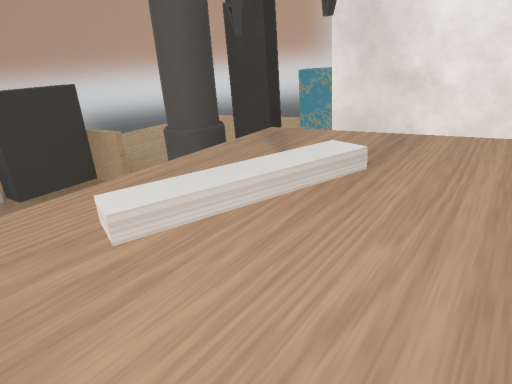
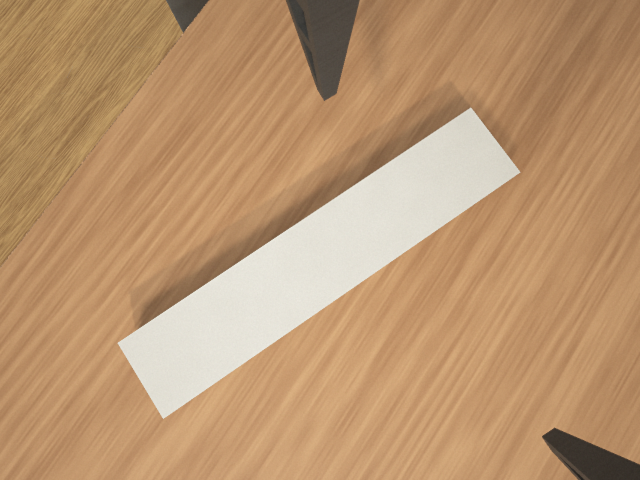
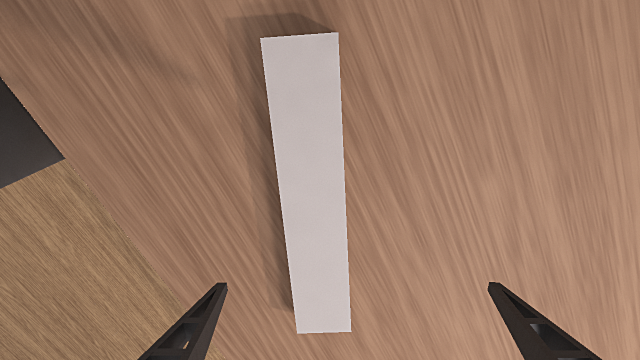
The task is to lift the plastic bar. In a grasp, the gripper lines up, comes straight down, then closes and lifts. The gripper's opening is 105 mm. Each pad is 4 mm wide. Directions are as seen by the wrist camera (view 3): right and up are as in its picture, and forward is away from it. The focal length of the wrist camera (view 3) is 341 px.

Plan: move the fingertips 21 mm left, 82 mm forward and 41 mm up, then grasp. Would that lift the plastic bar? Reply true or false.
false
